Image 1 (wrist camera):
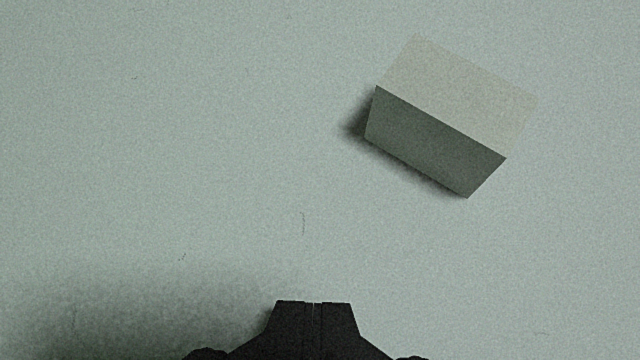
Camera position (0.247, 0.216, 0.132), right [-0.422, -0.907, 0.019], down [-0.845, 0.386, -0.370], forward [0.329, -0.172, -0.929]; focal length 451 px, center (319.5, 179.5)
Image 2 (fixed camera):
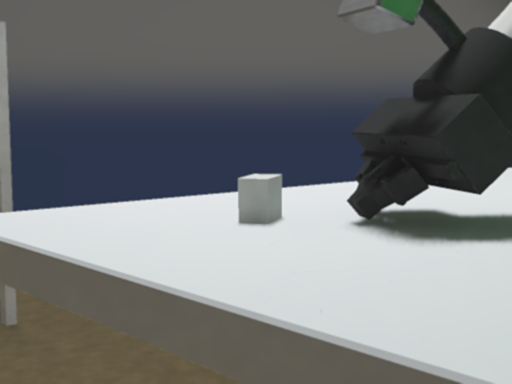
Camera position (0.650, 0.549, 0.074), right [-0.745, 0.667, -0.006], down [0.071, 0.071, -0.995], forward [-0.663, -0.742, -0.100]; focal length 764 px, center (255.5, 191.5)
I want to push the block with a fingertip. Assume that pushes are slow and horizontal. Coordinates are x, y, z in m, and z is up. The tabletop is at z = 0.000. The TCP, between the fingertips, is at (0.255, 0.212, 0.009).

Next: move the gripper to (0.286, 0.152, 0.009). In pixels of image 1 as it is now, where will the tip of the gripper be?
(448, 141)

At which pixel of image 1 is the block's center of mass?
(442, 120)

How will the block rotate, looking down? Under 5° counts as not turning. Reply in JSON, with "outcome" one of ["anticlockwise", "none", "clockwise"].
{"outcome": "anticlockwise"}
